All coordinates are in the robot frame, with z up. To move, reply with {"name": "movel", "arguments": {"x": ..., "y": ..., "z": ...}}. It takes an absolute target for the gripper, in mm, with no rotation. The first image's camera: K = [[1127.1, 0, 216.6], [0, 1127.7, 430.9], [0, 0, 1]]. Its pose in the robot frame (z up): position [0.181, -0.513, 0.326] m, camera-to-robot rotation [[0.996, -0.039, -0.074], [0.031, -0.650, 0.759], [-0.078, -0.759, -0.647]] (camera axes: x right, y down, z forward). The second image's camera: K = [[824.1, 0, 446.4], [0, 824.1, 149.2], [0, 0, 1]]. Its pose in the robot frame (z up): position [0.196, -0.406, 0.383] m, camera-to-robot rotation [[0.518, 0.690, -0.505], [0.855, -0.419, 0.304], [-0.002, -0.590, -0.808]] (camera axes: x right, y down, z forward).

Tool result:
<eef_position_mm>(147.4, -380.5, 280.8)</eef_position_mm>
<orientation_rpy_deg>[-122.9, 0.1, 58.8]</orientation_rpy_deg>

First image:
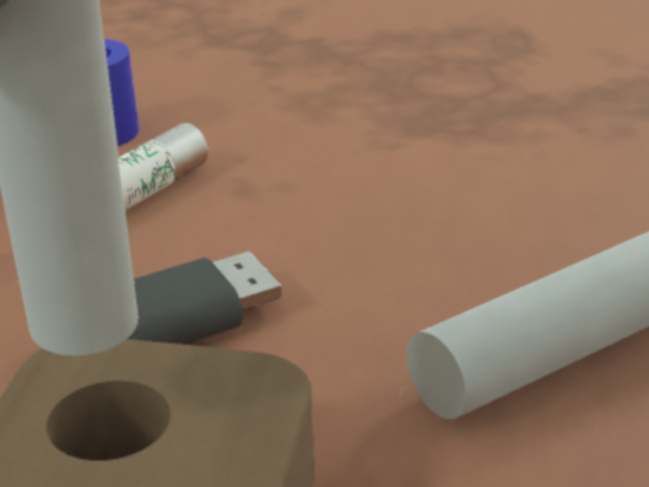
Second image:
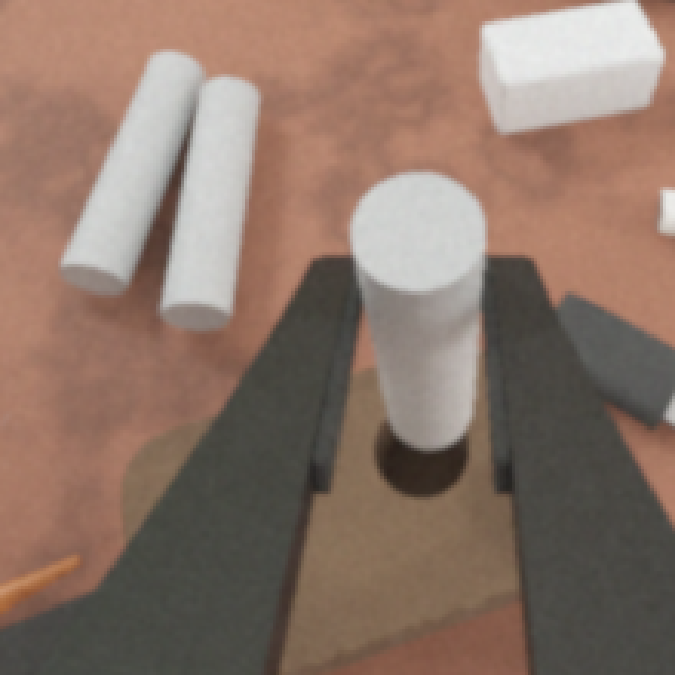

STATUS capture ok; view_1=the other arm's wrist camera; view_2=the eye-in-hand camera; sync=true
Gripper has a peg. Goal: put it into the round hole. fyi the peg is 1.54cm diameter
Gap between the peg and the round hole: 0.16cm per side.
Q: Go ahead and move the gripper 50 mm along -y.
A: {"name": "movel", "arguments": {"x": 147.4, "y": -430.5, "z": 280.8}}

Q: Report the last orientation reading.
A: [-122.9, 0.1, 58.8]
